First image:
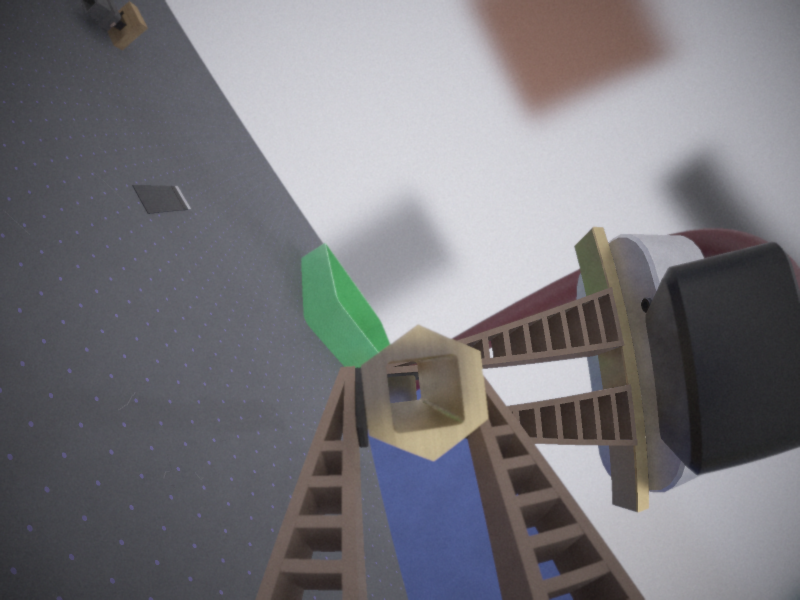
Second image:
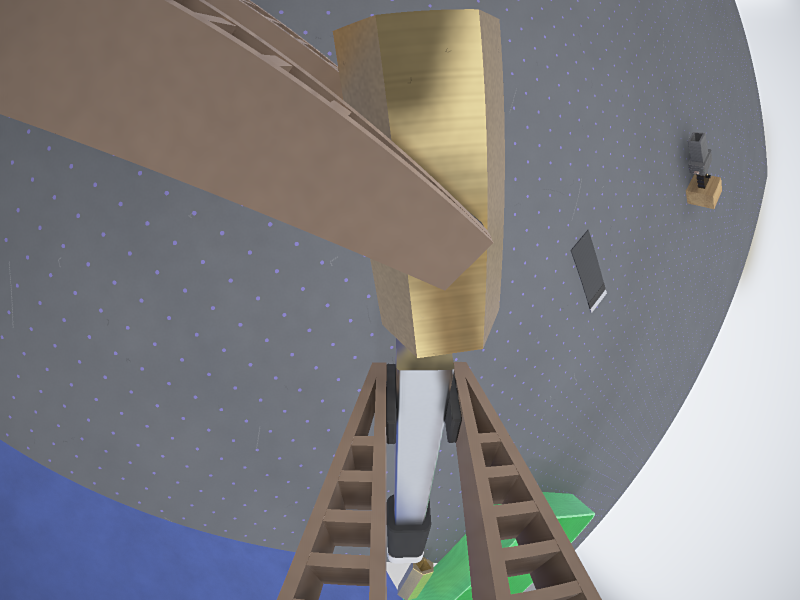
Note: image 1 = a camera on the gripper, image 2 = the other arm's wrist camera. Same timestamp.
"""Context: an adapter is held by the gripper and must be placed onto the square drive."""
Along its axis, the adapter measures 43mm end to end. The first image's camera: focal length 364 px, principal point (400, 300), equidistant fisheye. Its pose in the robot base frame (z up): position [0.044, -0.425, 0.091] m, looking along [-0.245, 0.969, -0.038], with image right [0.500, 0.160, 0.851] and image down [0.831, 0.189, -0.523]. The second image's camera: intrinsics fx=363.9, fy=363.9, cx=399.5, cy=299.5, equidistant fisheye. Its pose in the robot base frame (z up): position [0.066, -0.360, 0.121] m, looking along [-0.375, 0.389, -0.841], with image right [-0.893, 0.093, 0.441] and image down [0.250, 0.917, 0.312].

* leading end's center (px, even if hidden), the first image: (399, 382)
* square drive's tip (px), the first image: (398, 393)
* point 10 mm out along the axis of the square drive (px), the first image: (400, 391)
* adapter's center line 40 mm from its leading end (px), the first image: (423, 392)
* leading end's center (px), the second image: (441, 318)
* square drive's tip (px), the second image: (424, 350)
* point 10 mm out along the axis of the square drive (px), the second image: (427, 303)
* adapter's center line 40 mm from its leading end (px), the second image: (420, 43)
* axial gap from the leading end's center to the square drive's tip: 7.0 mm
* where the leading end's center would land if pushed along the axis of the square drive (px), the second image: (438, 350)
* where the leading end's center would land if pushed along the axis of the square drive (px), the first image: (398, 384)
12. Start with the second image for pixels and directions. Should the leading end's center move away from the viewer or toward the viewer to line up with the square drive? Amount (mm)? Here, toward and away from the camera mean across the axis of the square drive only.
toward, 0.3 mm
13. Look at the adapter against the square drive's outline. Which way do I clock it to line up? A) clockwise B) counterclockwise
A
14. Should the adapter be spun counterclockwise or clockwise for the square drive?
Clockwise
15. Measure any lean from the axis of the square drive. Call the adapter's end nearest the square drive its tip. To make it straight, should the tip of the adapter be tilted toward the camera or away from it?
The tip should be tilted 2° toward the camera.
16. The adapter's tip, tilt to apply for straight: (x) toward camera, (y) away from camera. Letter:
x
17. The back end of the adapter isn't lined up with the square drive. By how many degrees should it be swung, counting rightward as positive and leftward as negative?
+7°
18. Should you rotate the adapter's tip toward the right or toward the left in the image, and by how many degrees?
Toward the left, 7°
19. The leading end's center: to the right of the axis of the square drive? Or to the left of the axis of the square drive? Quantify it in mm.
right, 2.4 mm
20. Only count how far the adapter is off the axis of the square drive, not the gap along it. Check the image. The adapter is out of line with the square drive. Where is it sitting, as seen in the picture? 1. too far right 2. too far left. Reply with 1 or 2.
1
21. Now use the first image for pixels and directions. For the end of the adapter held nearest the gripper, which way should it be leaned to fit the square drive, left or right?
left
